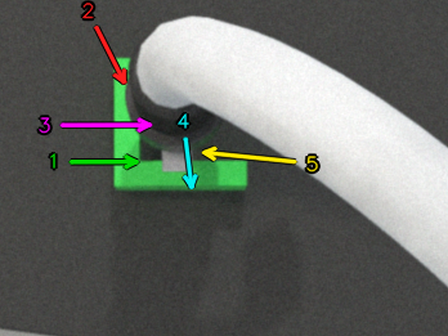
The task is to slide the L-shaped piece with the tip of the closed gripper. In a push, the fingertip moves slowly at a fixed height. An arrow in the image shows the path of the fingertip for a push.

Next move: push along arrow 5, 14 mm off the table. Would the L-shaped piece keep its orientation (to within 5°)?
Yes
